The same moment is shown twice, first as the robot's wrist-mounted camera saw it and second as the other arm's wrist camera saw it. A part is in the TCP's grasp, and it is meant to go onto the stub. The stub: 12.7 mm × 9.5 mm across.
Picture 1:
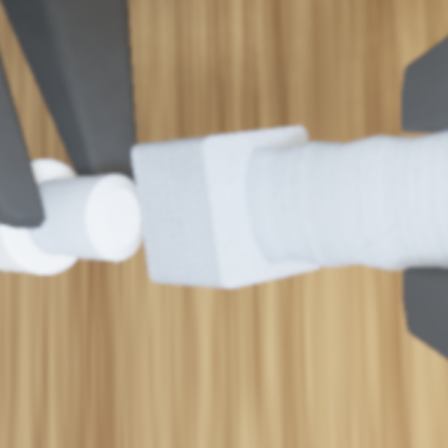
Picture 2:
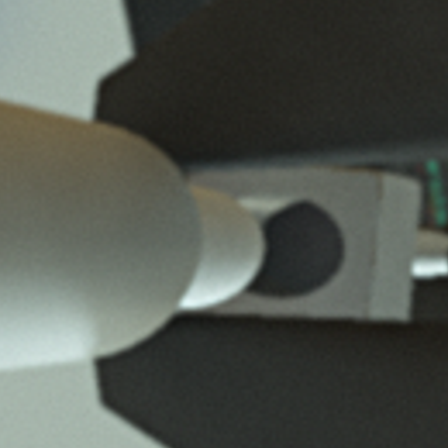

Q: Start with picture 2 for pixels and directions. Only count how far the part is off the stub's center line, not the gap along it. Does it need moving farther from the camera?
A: Yes.
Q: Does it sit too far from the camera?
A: No.
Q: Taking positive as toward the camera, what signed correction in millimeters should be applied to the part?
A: -1.6 mm
